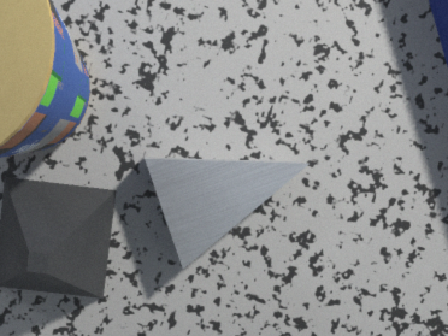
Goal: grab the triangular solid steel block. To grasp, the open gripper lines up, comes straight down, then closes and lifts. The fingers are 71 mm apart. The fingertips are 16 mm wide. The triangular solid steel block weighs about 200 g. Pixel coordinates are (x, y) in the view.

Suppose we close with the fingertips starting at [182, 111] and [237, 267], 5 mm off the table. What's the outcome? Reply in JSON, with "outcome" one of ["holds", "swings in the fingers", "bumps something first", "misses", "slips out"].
{"outcome": "holds"}
